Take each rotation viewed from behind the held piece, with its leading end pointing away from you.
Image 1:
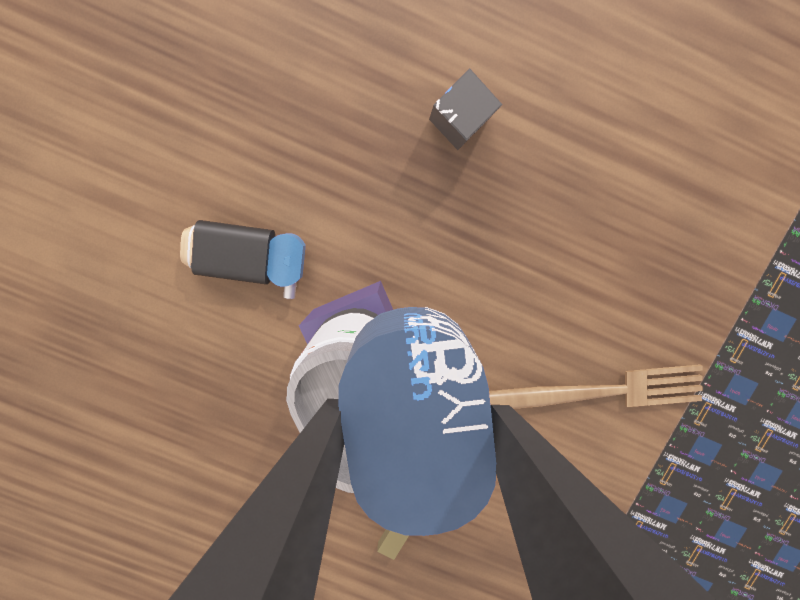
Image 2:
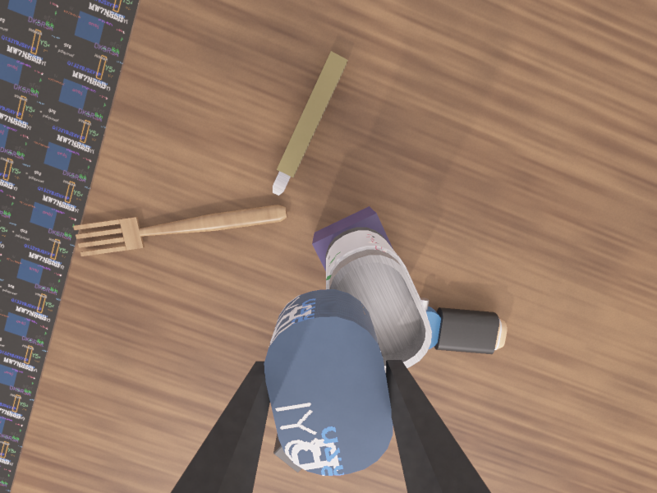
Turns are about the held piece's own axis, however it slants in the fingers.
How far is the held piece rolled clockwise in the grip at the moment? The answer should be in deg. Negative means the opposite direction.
-9
